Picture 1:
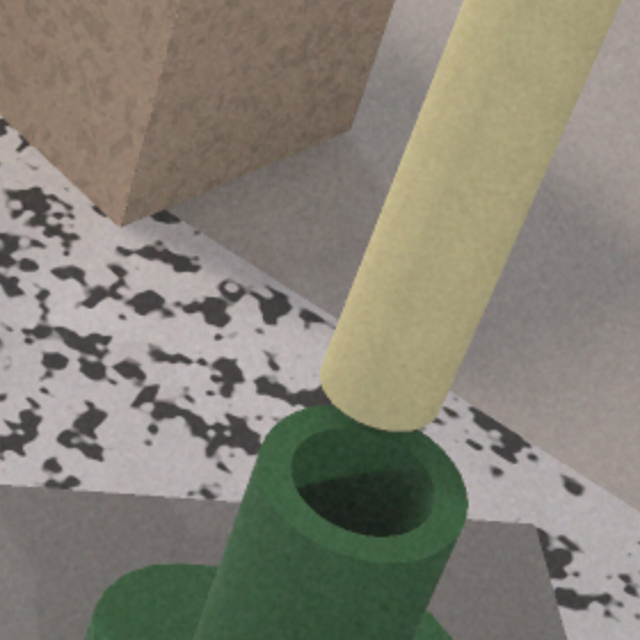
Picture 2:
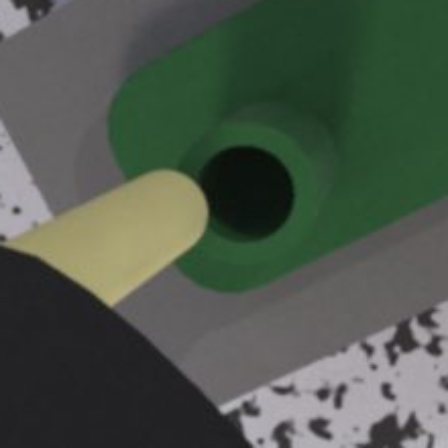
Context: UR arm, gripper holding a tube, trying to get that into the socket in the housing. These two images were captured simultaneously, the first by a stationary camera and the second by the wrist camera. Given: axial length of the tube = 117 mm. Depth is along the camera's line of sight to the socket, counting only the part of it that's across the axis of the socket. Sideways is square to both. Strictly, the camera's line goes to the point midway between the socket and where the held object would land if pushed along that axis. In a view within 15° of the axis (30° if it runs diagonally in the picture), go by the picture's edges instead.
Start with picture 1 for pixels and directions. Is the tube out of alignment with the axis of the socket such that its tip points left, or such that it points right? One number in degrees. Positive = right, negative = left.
-0.9
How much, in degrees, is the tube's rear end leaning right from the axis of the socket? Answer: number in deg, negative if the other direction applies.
0.9
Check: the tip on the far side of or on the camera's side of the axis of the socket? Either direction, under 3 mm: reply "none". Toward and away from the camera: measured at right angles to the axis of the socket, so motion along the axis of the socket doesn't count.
Far side
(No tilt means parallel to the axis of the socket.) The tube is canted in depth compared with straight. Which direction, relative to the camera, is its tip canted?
Toward the camera
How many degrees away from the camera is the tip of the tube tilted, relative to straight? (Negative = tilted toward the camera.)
-2.6°
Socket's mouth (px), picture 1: (362, 481)
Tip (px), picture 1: (380, 387)
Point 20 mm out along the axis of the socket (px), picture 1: (427, 319)
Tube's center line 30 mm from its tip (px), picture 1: (489, 125)
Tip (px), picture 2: (164, 212)
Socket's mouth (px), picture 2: (244, 194)
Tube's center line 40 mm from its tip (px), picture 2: (84, 261)
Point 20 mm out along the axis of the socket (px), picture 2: (223, 216)
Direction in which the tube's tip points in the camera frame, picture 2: [0.37, -0.13, 0.92]
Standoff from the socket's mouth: 2 mm
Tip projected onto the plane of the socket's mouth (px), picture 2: (167, 210)
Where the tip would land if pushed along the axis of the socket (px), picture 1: (374, 402)
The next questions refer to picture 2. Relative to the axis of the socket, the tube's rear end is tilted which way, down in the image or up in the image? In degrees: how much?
Up, 0.6°
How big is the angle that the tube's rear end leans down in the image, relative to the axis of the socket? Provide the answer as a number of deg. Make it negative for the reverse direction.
-0.6
